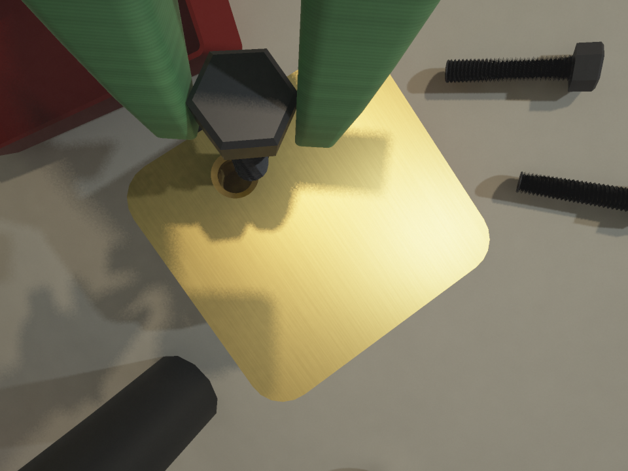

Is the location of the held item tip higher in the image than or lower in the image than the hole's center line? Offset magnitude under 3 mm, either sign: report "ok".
ok

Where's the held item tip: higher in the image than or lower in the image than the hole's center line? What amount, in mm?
2 mm higher
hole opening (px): [235, 174]
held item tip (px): [251, 164]
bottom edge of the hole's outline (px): [235, 192]
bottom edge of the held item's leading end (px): [251, 180]
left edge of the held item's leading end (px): [234, 164]
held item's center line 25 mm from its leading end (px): [248, 144]
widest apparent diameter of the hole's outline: 36 px
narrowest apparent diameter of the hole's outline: 35 px
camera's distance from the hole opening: 13.5 cm
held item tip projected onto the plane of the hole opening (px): [251, 170]
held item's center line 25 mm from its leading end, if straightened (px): [248, 144]
